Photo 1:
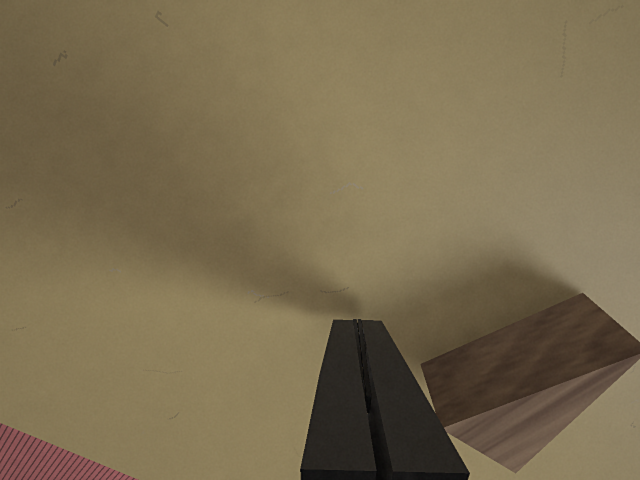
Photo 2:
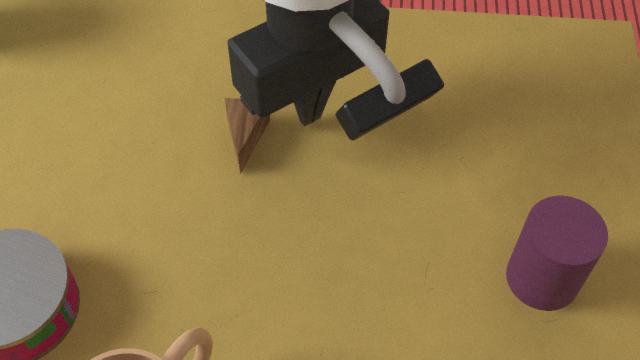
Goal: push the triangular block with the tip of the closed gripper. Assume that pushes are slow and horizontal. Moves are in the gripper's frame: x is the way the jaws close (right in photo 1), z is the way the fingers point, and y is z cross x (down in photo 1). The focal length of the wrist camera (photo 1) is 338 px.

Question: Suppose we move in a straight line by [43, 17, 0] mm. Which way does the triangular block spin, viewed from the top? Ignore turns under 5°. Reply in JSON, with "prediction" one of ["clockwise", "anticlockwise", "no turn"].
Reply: {"prediction": "anticlockwise"}

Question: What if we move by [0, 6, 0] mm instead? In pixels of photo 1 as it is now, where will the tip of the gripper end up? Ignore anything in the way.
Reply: [355, 341]
